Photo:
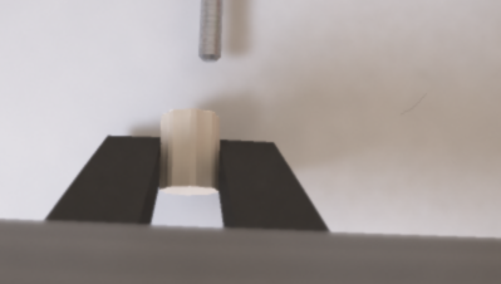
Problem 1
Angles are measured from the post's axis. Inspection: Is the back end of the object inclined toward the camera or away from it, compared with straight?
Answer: The back end is inclined 9° toward the camera.
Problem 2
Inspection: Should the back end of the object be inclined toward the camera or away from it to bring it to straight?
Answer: The back end should be inclined 9° away from the camera.
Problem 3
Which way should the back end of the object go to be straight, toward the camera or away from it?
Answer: Away from the camera, by 9°.
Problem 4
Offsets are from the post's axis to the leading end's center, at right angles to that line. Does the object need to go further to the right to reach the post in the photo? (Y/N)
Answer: Y
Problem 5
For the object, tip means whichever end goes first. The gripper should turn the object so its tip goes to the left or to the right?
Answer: So the tip goes to the right.
